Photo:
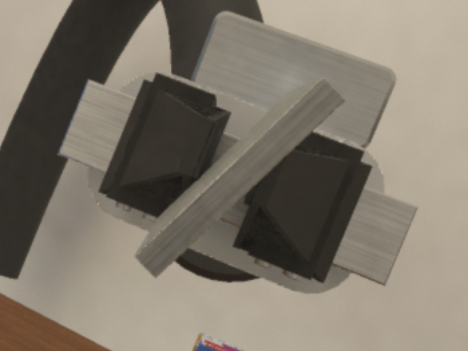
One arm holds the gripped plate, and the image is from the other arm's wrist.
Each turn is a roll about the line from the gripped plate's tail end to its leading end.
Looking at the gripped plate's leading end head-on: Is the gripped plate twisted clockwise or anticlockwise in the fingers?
Clockwise
